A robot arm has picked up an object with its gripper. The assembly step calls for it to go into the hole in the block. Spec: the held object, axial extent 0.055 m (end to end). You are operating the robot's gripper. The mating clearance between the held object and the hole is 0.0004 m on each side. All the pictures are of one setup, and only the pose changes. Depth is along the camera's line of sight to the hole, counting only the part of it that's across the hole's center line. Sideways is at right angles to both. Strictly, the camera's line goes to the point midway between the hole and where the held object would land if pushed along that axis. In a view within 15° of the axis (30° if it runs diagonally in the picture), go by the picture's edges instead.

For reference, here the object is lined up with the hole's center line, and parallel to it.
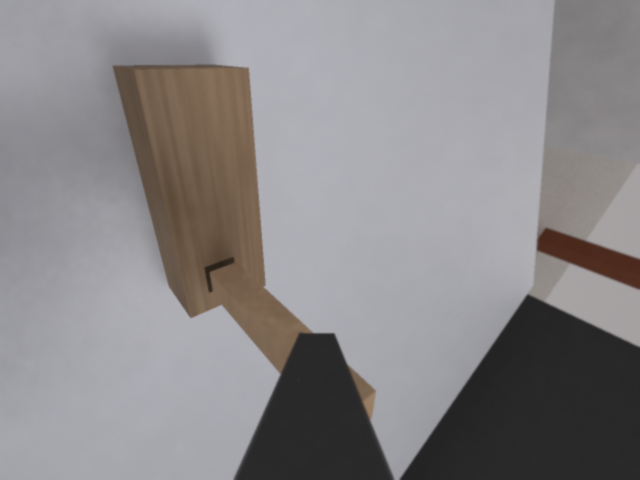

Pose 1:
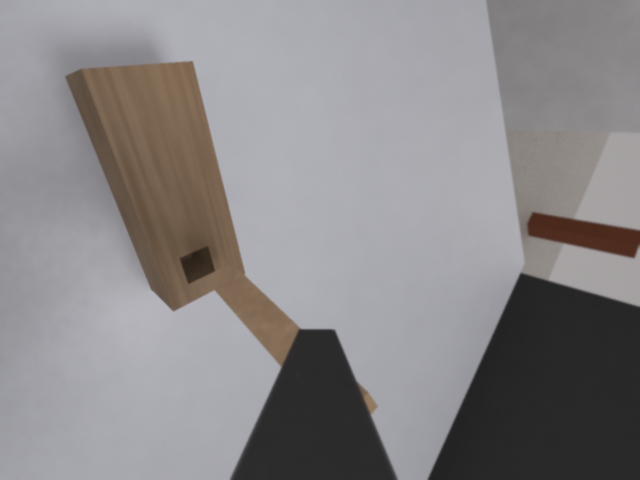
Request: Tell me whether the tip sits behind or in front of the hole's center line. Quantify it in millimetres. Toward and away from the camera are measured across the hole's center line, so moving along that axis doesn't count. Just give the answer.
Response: 3.3 mm behind

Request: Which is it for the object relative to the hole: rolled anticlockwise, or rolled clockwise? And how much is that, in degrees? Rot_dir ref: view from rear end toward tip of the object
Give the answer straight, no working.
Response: 23.0° anticlockwise

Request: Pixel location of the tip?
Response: (225, 278)

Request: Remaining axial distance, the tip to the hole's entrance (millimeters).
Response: 10.9 mm

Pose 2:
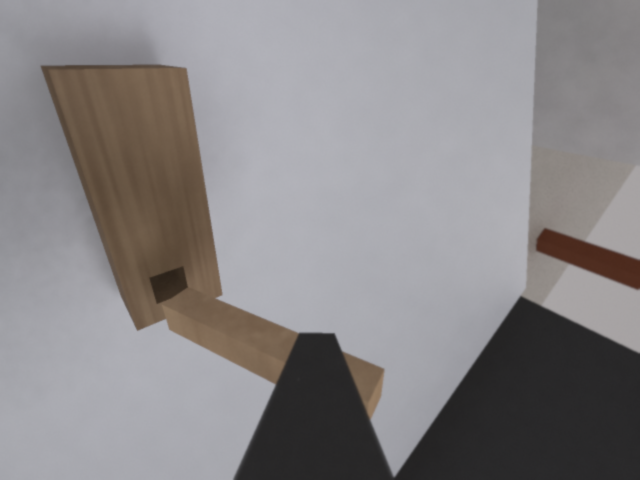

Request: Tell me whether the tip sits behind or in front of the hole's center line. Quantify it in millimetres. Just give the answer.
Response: 0.6 mm behind

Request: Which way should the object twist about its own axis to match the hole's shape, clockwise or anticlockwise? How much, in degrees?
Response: 0.0°

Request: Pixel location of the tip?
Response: (178, 308)

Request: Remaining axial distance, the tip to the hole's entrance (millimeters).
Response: 10.2 mm

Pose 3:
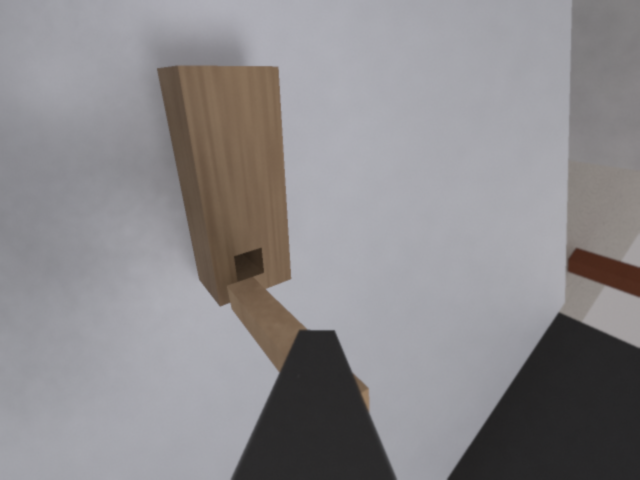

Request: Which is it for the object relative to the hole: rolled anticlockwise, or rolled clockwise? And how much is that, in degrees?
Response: 0.9° anticlockwise

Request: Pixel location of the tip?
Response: (242, 293)

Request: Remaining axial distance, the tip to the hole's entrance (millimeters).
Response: 1.7 mm

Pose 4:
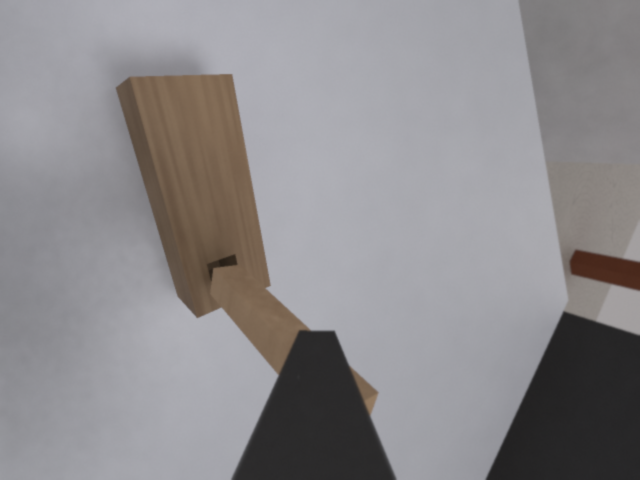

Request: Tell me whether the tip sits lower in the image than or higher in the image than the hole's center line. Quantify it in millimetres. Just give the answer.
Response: 0.3 mm lower

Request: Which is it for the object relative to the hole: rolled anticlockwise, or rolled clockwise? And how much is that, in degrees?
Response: 15.2° clockwise

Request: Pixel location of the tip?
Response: (225, 279)

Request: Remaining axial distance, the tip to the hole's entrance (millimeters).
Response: 4.5 mm

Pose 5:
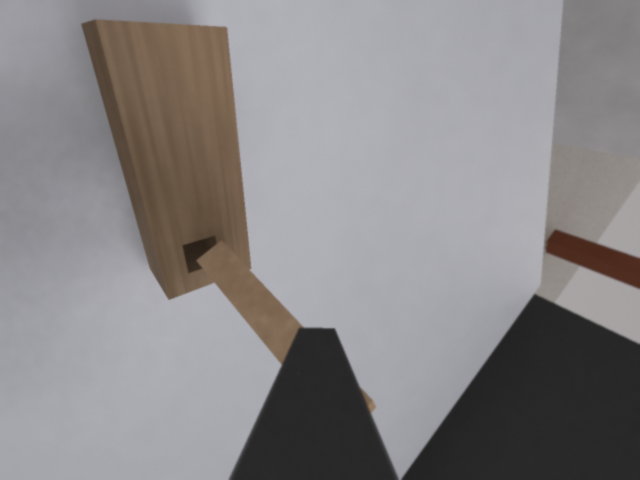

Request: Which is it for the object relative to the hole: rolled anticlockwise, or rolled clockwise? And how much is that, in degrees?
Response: 26.5° anticlockwise

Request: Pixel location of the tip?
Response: (216, 258)

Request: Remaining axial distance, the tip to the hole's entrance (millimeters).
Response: 4.5 mm

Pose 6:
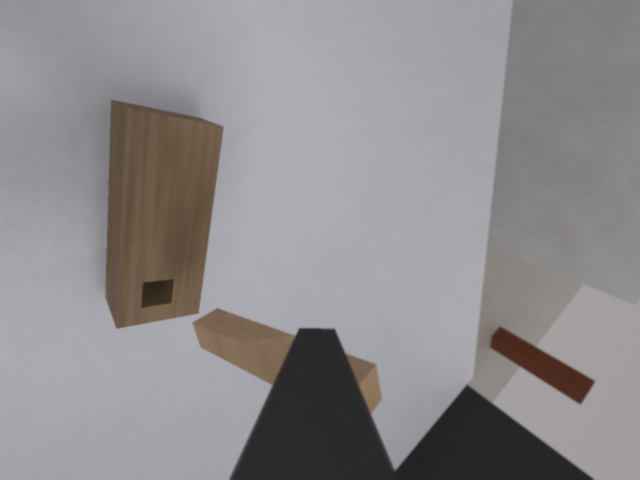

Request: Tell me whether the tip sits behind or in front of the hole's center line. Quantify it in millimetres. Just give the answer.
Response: 4.1 mm behind

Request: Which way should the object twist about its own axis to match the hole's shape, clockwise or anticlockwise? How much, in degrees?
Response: 16.0° clockwise

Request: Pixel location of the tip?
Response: (209, 327)

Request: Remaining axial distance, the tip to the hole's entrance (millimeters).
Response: 22.4 mm
